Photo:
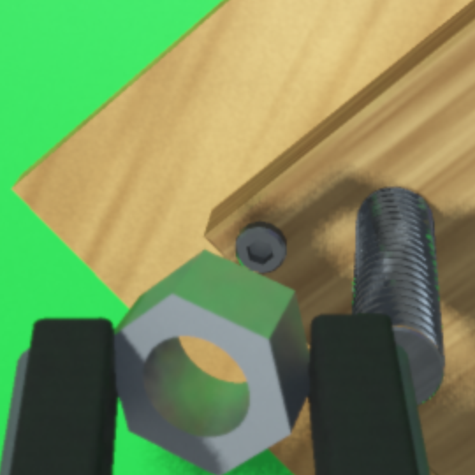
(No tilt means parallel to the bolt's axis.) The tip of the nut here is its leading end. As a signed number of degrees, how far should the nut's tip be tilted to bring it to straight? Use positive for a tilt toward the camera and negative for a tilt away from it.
-2°
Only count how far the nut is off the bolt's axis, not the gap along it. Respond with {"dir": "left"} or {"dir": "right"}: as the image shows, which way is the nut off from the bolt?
{"dir": "left"}
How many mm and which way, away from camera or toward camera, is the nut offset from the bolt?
6.6 mm toward the camera.
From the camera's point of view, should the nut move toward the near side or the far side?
Toward the far side.
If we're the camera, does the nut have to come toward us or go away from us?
away from us
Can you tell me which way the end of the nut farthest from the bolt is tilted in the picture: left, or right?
Left
